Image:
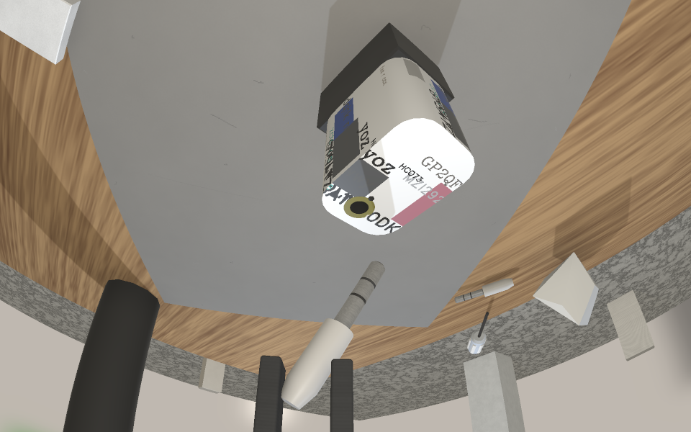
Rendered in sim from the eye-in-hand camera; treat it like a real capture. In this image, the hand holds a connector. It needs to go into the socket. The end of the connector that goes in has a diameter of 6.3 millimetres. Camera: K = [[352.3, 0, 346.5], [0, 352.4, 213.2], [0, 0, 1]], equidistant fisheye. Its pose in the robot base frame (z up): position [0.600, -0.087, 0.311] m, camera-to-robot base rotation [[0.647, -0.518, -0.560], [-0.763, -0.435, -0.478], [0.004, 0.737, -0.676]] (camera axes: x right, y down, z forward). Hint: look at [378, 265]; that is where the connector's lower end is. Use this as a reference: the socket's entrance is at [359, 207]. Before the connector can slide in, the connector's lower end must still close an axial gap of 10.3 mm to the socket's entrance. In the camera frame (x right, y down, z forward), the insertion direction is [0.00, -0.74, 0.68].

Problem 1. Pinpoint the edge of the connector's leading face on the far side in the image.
[378, 268]
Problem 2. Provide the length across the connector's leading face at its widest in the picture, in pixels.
12
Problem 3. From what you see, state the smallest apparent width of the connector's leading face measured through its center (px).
6
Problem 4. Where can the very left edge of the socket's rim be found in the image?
[349, 208]
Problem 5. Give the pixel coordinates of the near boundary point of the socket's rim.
[358, 201]
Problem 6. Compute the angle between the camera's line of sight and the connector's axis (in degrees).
58
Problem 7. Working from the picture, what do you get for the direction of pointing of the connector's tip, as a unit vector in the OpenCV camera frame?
[0.49, -0.64, 0.59]
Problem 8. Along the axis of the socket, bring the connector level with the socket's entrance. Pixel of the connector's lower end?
[377, 243]
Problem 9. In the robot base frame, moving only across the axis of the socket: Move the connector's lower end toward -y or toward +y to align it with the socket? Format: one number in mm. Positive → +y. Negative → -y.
19.4
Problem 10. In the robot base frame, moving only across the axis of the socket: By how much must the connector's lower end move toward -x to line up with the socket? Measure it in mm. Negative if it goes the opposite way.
-10.9
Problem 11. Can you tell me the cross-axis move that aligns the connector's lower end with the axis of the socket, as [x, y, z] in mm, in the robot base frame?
[10.9, 19.4, 0.0]
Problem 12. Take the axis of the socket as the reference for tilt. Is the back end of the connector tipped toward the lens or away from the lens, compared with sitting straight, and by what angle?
Toward the lens, 3°
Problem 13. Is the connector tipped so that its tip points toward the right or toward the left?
Its tip points toward the right.
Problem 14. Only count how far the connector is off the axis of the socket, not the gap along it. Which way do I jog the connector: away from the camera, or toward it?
toward
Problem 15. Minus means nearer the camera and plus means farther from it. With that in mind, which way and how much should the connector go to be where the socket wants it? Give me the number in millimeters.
-21.4 mm
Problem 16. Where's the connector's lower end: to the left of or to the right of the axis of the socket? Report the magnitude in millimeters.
5.9 mm right
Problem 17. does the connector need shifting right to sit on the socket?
no
